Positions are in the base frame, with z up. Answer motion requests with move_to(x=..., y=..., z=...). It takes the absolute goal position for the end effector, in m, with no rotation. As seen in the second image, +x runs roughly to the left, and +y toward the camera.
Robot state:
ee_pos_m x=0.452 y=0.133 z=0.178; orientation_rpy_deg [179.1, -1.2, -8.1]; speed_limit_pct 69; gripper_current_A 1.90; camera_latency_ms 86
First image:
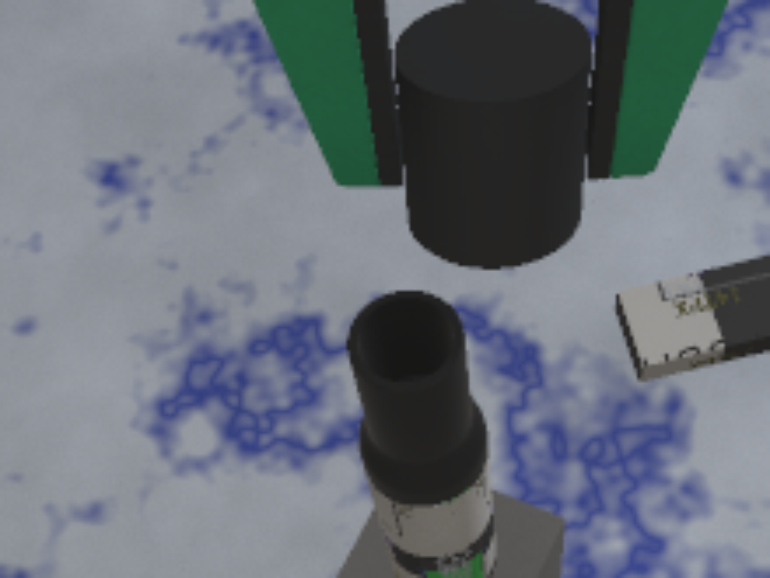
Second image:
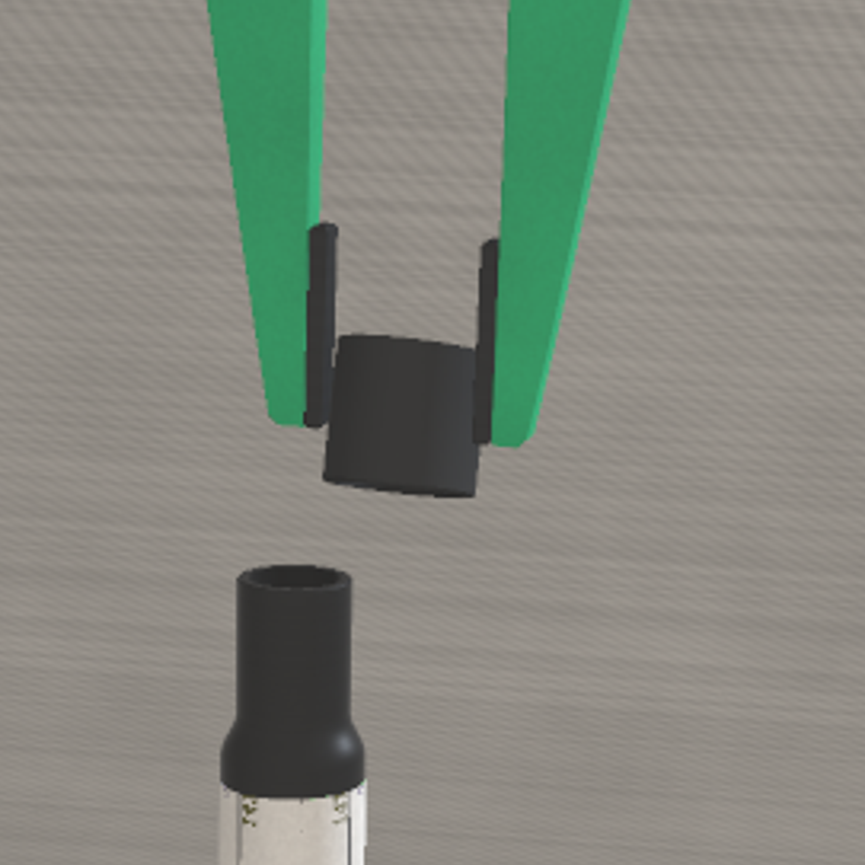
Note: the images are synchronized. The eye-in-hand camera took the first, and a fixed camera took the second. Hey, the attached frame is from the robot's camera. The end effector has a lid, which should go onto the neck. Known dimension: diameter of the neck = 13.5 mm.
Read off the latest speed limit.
69%
